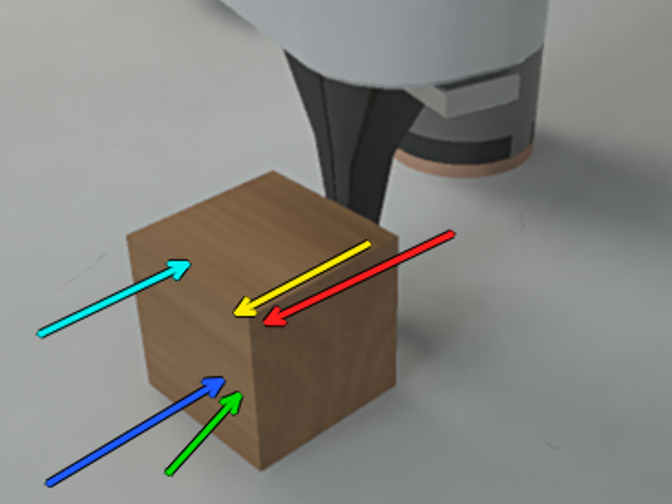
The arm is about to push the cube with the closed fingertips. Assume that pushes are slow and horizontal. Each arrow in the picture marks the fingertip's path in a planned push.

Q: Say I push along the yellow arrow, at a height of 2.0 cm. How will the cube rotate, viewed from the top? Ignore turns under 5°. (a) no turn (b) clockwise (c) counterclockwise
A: c
